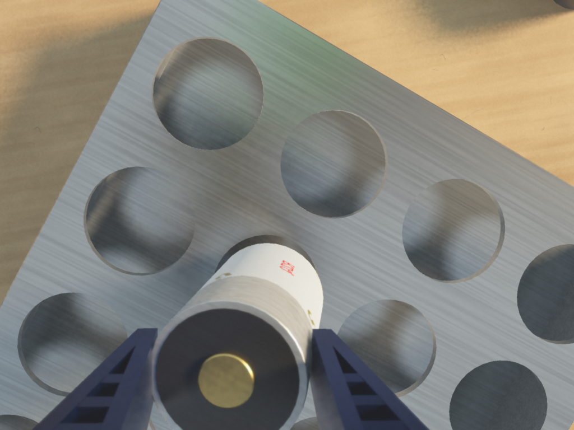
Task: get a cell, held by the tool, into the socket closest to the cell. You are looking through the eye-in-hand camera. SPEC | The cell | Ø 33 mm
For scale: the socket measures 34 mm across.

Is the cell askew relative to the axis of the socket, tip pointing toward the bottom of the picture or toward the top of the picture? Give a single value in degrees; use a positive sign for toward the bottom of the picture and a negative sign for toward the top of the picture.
-1
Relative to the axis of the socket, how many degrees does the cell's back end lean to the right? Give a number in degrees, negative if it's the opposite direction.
-11
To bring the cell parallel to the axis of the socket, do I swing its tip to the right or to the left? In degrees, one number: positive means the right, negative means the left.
-11
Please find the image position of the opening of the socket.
[266, 287]
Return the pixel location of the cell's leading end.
[268, 296]
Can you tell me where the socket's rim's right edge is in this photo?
[319, 286]
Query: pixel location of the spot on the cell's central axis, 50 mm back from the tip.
[236, 358]
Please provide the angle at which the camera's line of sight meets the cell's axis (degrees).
18°
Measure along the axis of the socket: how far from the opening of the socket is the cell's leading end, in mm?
Hard to tell when looking along the axis: probably 6 to 26 mm. A side view would settle it.
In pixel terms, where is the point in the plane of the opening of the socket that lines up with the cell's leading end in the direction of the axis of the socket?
[266, 288]
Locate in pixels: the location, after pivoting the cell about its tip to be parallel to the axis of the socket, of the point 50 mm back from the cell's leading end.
[279, 353]
